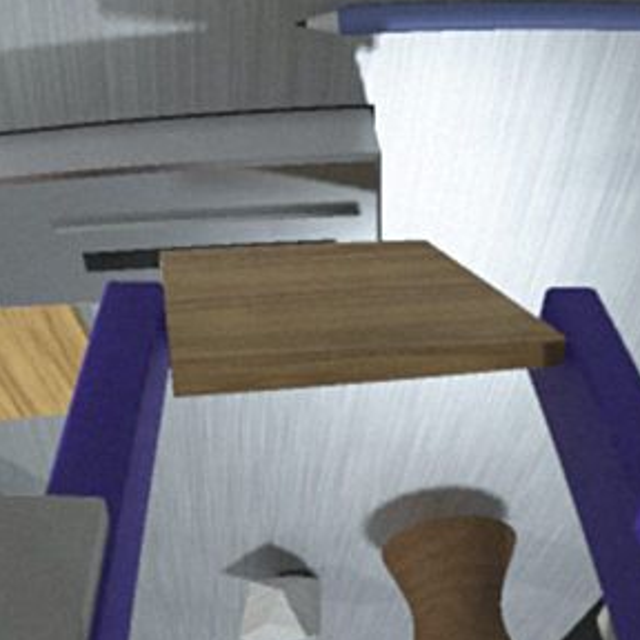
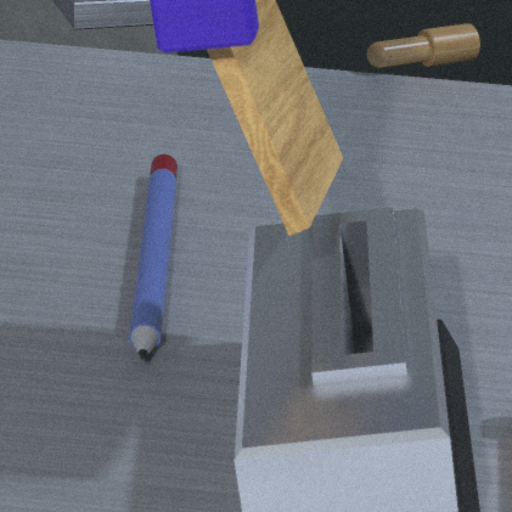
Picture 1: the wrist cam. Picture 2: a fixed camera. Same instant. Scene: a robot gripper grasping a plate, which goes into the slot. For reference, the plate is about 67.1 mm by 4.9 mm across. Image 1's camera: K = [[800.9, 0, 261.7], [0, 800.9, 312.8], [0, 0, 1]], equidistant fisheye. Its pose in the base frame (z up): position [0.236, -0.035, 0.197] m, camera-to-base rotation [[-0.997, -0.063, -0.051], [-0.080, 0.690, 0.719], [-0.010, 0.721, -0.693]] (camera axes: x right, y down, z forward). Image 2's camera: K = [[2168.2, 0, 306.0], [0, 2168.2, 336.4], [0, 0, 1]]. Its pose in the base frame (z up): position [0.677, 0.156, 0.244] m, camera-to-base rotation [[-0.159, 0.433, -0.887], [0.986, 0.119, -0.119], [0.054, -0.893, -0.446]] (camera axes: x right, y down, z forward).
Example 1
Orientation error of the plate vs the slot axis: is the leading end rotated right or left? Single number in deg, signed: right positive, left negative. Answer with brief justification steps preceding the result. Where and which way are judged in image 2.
Leading end at [318, 195]
30 mm back along its center line: [266, 76]
If it were straight, that would be at [302, 72]
The difference has a component of 36.4 px left
At about 4.42 px/mm, that's 36.4 / 4.42 = 8.2 mm
Its back end leans asin(8.2 / 30) = 16° that way, so its leading end points right
Final answer: 16
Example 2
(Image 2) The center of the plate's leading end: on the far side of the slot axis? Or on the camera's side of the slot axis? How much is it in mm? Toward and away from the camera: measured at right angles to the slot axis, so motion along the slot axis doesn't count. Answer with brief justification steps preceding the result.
Image 2: leading end at [318, 195], slot at [355, 283]
Image 1: leading end at [296, 253], slot at [208, 255]
Let g be the gap along the axis, d the offset away from image 2's camera, and s the offset to the right in image 2
s ≈ -5.8 mm
In image 2 it looks 21.3 mm out along the axis: 0.91 g + 0.42 d = 21.3
In image 1 it looks 21.5 mm across the axis (right is positive): 0.96 d + 0.28 s = 21.5
Solving: g = 12.3 mm, d = 24.1 mm
Final answer: 24.1 mm to the far side
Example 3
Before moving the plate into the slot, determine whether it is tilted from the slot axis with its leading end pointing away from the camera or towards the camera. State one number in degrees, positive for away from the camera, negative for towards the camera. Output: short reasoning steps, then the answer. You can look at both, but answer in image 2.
If it were straight, the plate would be seen about 67° from end-on
It's seen about 80° from end-on
Its back end leans 80 - 67 = 13° away from the camera, so its leading end points towards the camera
Final answer: -13
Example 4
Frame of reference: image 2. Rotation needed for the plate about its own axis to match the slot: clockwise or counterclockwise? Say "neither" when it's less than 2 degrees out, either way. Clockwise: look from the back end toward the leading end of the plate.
counterclockwise
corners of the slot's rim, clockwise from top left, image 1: [81, 252], [336, 238], [337, 259], [86, 272]
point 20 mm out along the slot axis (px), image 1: [201, 298]
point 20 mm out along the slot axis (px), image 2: [345, 201]
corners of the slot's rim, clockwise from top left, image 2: [339, 223], [366, 220], [373, 351], [342, 355]
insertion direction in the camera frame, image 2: [0.12, 0.89, 0.44]
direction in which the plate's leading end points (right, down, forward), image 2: [0.40, 0.89, 0.23]
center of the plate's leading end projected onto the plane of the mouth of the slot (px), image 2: [324, 243]
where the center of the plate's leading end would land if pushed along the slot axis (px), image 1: [295, 228]
